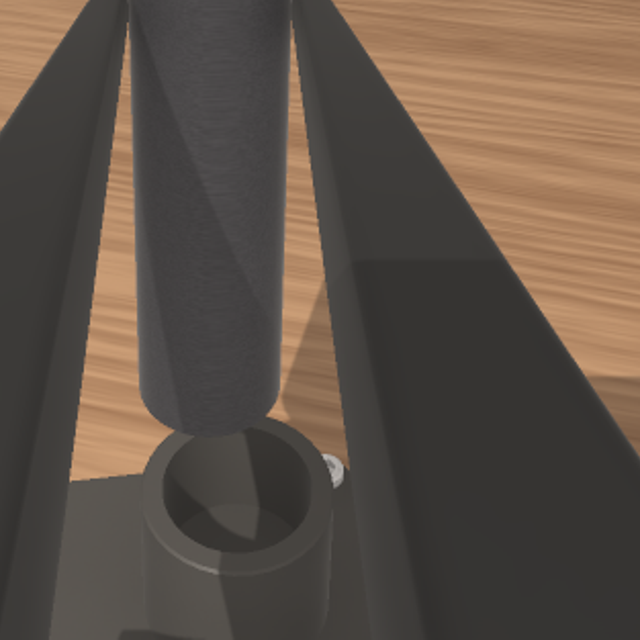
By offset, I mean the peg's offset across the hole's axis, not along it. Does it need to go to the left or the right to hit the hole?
right

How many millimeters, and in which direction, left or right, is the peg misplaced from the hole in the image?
4.4 mm, left

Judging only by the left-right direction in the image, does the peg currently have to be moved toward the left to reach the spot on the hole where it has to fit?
No

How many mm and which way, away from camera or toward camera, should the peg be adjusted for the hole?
6.0 mm away from the camera.

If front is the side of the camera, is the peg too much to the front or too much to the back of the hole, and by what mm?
Too much to the front, 6.0 mm.
